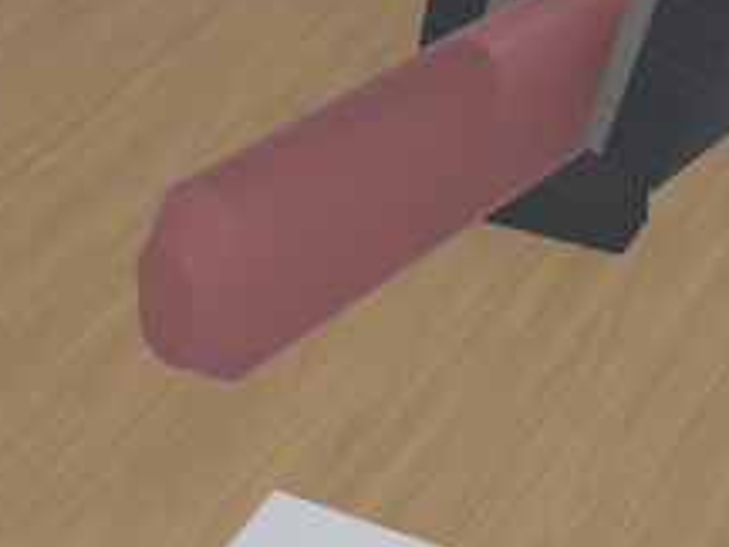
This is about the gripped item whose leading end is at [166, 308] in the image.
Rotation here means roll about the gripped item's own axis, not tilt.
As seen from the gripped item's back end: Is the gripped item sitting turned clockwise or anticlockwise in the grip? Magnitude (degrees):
clockwise, 15 degrees

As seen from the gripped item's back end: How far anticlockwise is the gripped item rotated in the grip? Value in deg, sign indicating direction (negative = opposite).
-15

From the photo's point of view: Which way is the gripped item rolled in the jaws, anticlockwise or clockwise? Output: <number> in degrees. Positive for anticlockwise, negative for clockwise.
15

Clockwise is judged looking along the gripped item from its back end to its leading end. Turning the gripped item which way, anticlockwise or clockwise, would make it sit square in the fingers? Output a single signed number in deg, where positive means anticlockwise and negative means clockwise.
15
